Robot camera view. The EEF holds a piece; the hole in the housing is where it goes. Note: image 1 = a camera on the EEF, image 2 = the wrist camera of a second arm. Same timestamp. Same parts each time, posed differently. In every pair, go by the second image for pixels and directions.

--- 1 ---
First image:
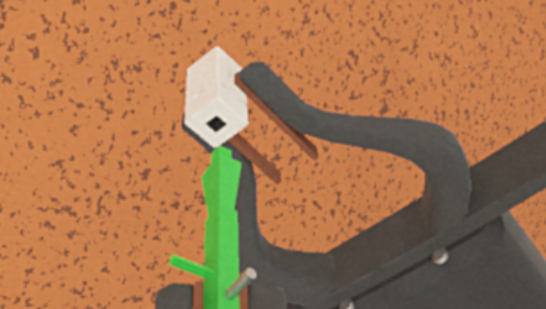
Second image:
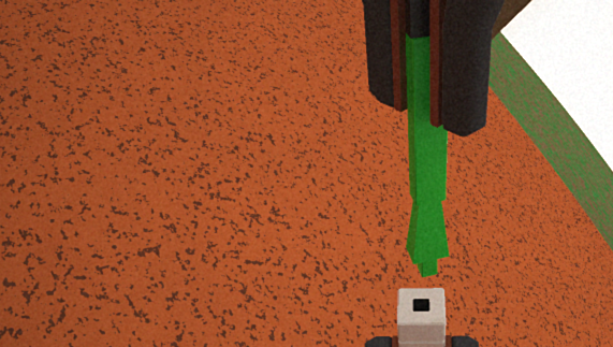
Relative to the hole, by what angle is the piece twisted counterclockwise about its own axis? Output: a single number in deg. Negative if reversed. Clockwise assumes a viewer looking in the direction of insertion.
+17
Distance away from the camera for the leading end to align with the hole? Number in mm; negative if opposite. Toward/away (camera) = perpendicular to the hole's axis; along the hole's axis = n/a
0.0
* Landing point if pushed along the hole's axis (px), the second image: (427, 305)

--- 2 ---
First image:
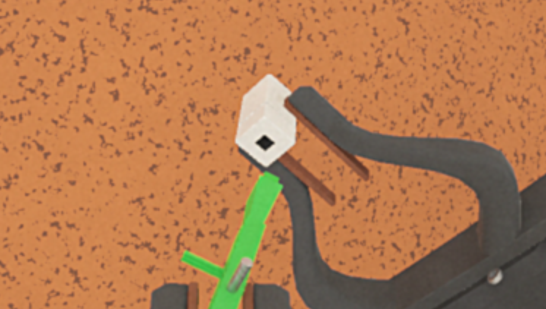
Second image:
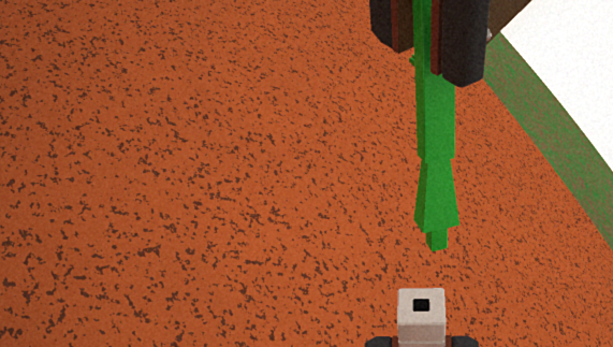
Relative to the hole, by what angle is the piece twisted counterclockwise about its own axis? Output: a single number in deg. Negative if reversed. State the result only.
+21
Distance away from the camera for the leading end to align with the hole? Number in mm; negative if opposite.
-0.2
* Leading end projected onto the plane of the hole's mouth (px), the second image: (435, 304)

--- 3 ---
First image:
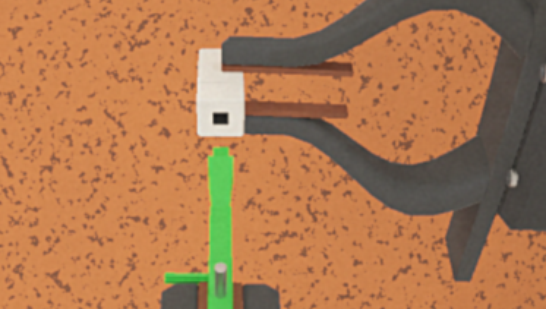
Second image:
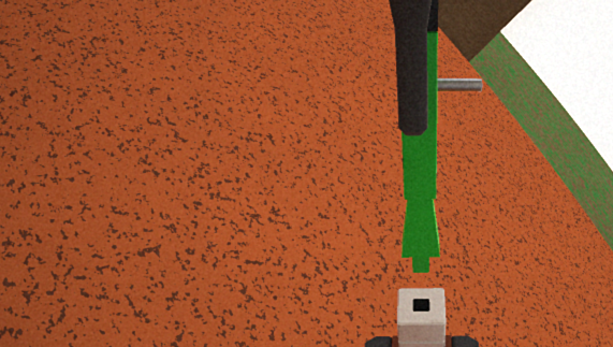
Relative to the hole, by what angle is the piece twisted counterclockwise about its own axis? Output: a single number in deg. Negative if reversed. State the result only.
0
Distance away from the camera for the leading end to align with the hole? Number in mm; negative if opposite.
0.0
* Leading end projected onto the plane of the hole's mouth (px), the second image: (421, 305)

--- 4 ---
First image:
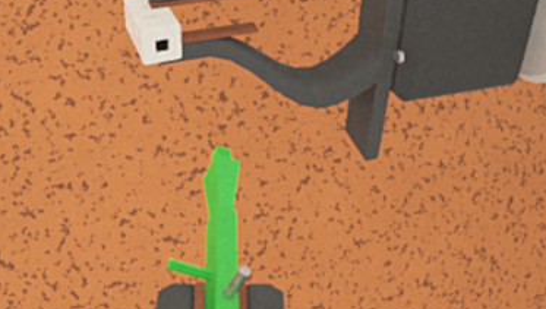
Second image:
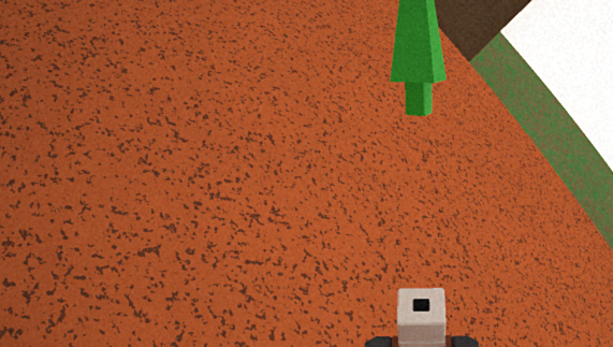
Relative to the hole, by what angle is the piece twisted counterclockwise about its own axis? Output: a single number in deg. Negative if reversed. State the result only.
-23
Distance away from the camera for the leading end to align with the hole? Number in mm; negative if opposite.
+0.2
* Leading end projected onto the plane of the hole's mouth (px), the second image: (421, 305)

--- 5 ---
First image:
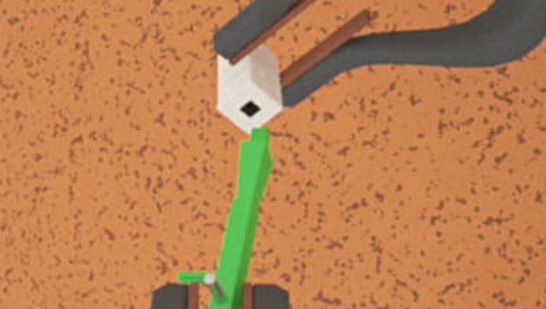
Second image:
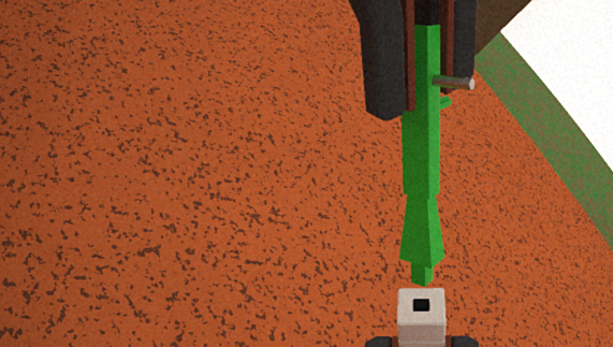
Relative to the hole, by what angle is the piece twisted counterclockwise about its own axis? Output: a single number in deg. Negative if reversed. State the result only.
-31
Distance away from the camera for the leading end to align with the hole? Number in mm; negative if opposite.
+3.0
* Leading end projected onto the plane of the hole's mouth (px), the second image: (422, 315)

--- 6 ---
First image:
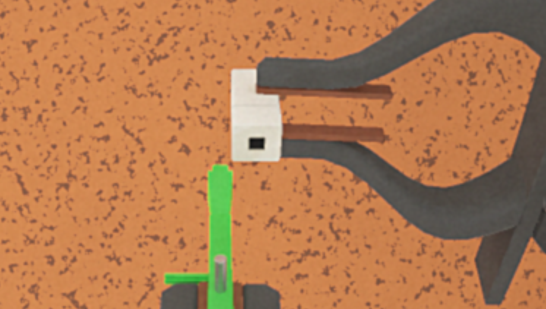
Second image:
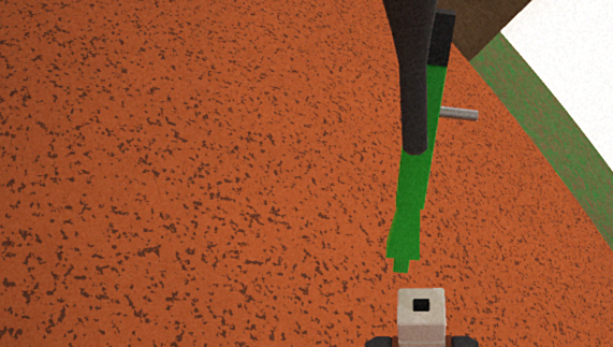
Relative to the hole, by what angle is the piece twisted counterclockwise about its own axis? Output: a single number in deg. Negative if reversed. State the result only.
0
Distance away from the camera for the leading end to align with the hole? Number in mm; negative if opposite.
-8.6
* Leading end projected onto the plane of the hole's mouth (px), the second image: (401, 278)
